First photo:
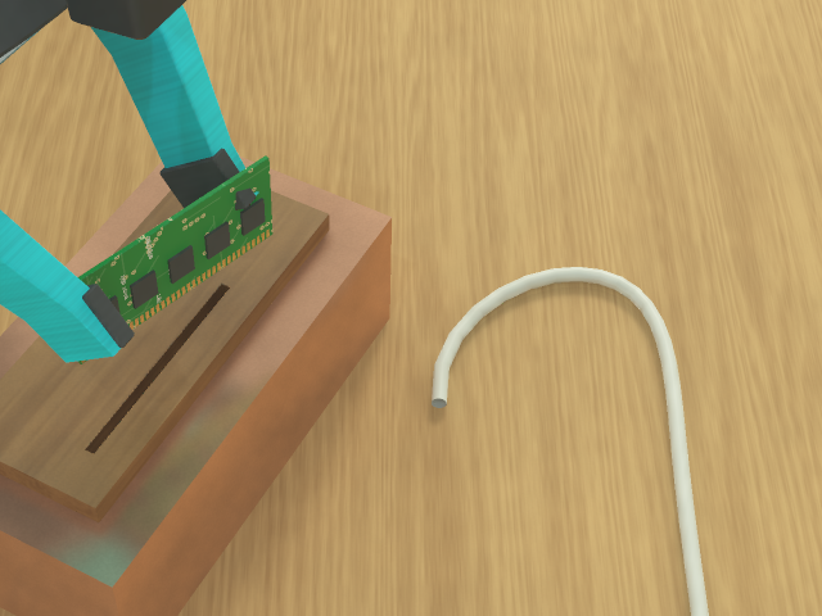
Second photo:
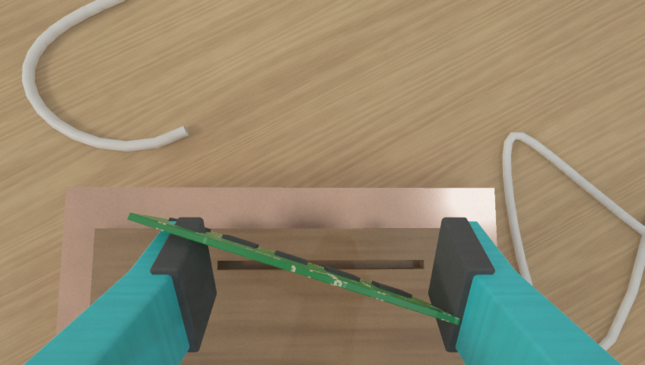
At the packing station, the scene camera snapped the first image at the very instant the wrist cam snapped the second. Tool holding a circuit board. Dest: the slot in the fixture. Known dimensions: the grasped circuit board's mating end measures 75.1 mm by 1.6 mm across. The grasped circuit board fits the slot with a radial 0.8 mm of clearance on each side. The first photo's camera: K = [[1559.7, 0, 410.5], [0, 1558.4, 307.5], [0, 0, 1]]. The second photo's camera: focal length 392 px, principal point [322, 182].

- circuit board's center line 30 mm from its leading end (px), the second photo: [295, 267]
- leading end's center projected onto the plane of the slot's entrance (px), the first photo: [185, 350]
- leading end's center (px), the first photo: [178, 296]
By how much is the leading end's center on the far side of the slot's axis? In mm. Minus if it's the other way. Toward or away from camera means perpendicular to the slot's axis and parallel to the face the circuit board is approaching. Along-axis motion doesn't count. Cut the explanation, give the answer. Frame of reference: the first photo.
4.4
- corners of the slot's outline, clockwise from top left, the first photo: [221, 283], [229, 287], [93, 453], [85, 449]
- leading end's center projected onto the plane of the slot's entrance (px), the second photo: [297, 254]
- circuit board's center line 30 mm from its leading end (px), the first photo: [170, 232]
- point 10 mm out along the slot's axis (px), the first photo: [157, 344]
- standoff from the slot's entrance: 26.3 mm
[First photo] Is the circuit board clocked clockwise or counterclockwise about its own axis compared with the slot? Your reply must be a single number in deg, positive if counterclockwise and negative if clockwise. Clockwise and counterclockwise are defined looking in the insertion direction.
-17.7
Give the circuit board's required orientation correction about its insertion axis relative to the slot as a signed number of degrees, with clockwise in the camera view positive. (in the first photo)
-17.7°
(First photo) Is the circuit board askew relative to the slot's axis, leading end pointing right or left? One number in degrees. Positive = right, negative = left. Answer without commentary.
-0.2
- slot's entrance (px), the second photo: [321, 265]
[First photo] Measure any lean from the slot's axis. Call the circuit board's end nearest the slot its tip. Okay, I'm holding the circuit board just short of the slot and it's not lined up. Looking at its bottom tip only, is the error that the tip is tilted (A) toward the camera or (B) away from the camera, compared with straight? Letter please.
B
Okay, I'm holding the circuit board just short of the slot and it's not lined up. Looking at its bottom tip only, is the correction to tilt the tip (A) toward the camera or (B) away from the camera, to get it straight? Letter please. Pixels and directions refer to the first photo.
A
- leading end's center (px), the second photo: [295, 261]
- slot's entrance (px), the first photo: [160, 364]
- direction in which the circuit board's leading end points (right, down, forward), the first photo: [-0.04, 0.61, 0.79]
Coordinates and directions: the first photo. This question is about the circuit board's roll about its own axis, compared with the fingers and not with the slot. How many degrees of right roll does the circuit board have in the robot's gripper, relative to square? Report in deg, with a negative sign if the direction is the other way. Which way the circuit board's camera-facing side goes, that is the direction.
-17.6
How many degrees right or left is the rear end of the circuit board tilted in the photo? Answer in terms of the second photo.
2.2° right.
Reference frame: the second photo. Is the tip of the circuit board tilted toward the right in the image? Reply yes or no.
no
